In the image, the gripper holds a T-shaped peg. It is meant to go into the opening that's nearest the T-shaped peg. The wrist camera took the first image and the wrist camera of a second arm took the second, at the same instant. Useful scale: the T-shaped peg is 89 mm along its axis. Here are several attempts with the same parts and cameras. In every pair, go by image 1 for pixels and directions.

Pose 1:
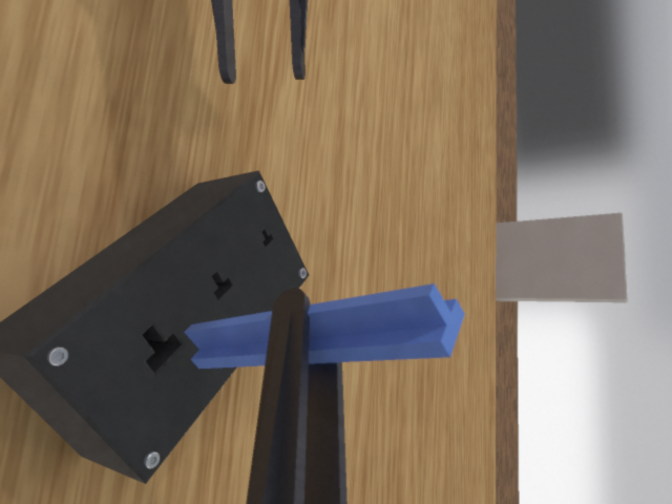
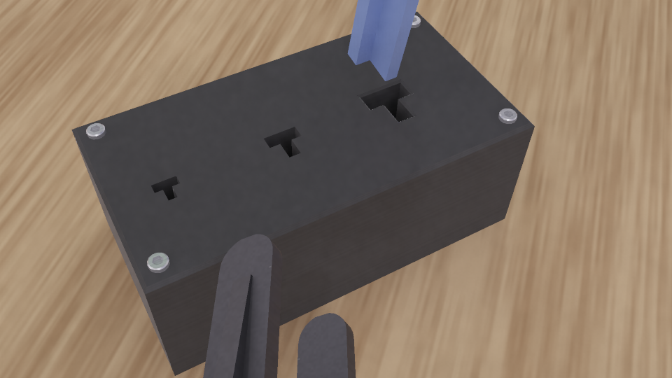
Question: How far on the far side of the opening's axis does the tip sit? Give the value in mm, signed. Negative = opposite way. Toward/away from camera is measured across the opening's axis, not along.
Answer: 4.4

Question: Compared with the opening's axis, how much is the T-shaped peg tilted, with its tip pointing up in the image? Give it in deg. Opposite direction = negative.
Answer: -7

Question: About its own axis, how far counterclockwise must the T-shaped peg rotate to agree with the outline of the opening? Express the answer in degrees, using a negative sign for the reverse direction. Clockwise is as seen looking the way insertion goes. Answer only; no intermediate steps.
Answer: -1
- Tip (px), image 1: (199, 341)
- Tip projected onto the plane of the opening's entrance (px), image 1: (171, 338)
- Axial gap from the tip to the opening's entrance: 14.9 mm

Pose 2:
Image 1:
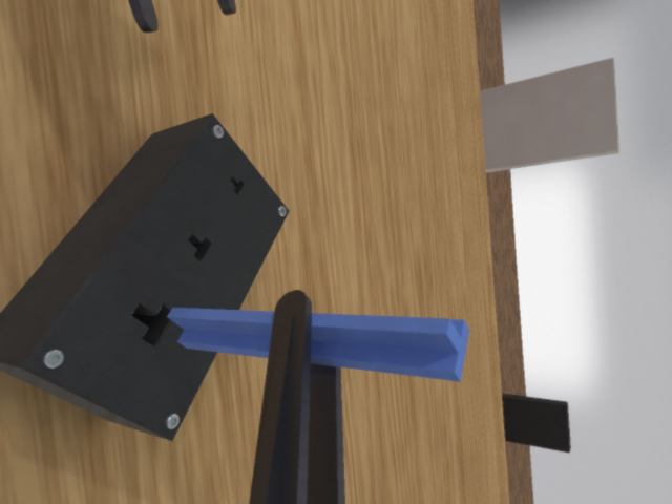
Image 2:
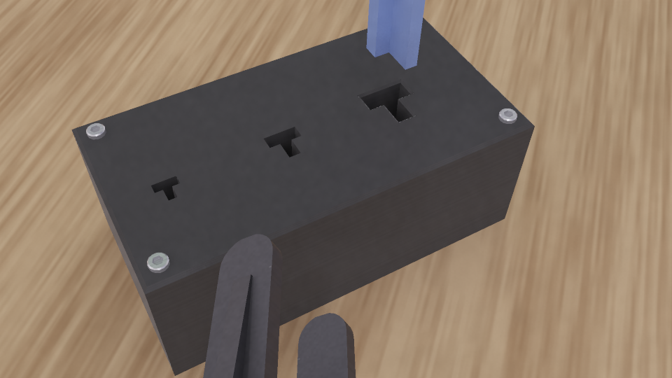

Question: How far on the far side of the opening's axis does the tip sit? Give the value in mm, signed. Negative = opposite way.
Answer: 0.0

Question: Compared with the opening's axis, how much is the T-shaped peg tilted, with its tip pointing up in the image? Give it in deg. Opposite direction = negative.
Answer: 0

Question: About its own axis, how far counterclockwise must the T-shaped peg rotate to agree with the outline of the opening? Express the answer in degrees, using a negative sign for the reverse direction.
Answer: 0
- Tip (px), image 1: (183, 322)
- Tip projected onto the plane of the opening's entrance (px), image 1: (151, 319)
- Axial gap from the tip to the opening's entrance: 17.3 mm

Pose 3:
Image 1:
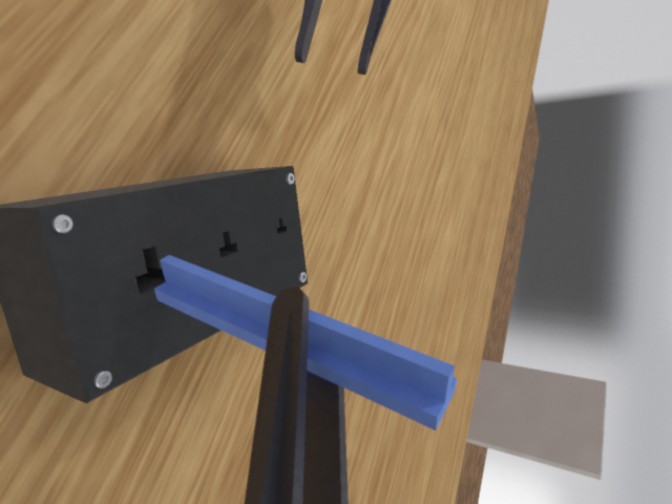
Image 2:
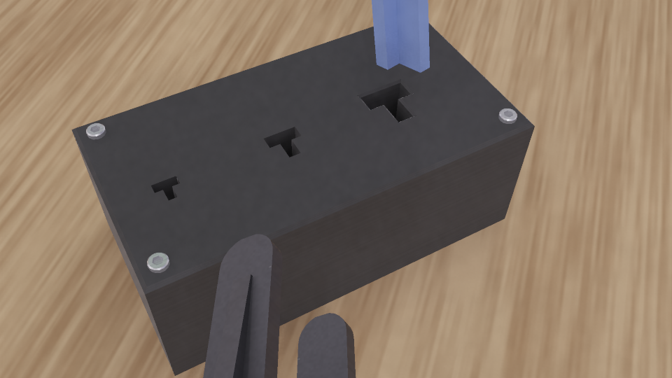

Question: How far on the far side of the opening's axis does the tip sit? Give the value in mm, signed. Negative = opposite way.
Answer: -3.4

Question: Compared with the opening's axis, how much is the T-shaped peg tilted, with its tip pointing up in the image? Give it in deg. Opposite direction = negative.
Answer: 11

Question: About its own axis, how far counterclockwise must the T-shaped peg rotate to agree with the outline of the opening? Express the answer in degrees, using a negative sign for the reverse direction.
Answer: -12
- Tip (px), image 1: (169, 274)
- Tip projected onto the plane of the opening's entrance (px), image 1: (144, 271)
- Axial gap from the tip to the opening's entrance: 12.9 mm

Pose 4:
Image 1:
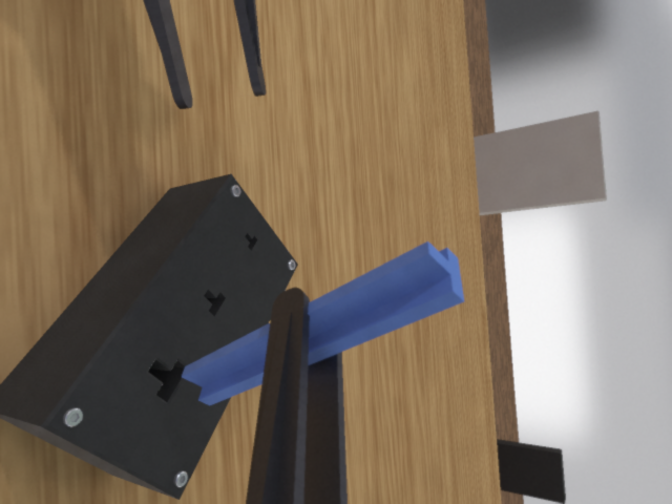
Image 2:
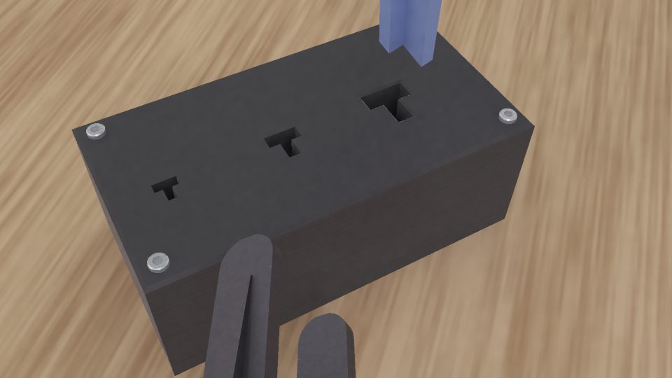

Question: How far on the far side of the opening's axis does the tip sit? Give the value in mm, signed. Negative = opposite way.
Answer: -4.0

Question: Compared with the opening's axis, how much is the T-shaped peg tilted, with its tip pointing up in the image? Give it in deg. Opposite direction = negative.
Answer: -19

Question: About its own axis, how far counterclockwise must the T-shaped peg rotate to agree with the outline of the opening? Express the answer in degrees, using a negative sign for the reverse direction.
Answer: -5
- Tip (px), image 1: (199, 379)
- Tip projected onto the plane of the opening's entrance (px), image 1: (156, 374)
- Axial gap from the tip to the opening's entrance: 22.0 mm

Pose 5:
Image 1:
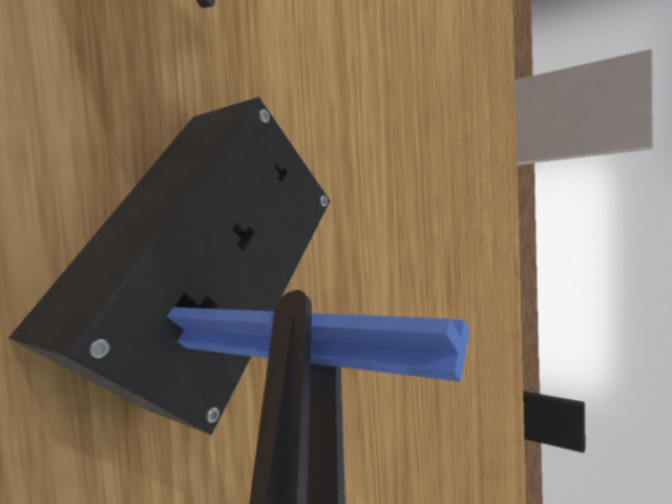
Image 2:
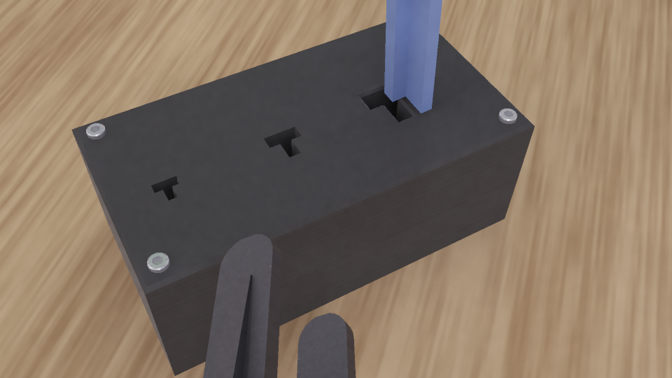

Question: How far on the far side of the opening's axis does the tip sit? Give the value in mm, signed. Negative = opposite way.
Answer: -4.2

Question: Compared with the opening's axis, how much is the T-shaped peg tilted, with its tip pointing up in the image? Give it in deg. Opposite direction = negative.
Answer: -3

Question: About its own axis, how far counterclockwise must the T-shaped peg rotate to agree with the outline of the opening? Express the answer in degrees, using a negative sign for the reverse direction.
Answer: 0
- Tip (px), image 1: (183, 322)
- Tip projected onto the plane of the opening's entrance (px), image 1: (181, 321)
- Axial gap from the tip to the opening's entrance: 1.1 mm

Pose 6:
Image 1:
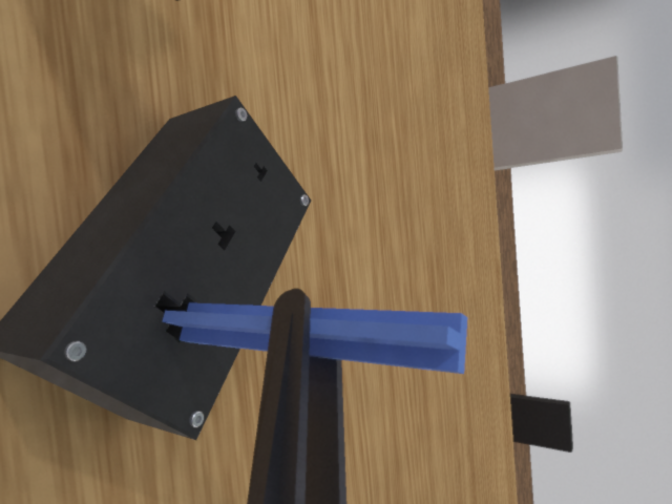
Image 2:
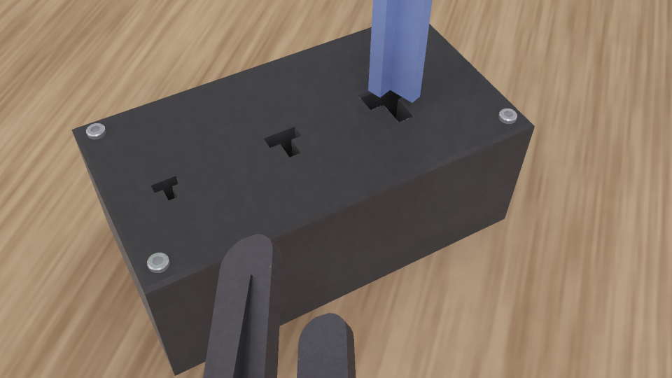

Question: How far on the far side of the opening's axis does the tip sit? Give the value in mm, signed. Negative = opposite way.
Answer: 0.0

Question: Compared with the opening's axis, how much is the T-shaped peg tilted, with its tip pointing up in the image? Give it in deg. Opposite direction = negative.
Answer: 0

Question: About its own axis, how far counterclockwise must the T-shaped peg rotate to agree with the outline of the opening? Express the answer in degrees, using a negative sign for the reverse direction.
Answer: -19
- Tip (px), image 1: (179, 320)
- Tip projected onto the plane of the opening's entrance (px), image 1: (174, 319)
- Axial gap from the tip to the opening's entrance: 2.8 mm
